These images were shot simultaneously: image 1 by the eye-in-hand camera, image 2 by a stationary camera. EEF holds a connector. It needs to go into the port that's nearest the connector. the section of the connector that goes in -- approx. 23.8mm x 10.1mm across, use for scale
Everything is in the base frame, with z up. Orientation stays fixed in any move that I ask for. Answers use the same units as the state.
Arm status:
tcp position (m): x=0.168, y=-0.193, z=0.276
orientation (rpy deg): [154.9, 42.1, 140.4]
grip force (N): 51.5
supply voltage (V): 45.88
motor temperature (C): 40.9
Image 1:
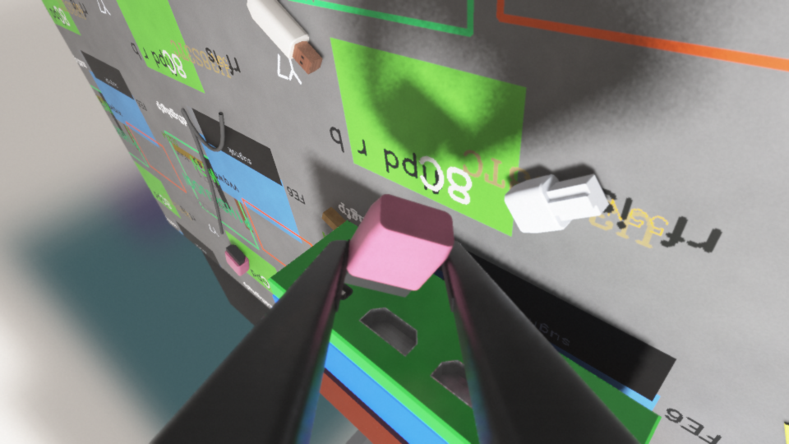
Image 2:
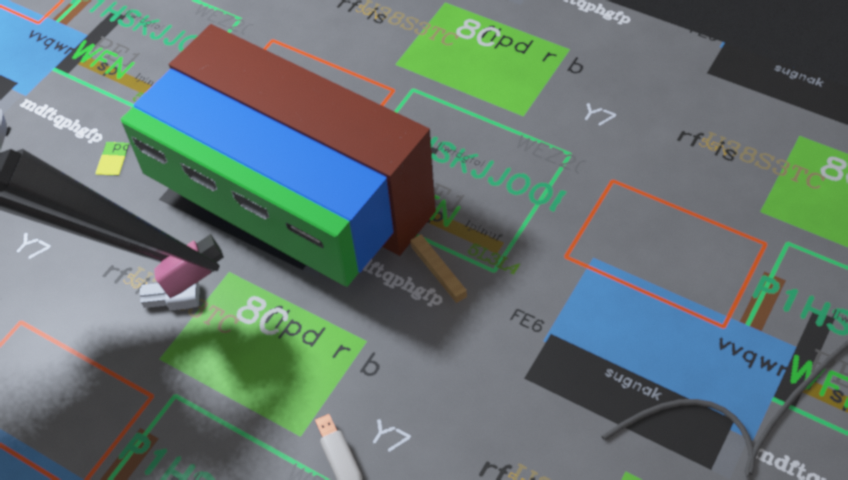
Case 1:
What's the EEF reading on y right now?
-0.193
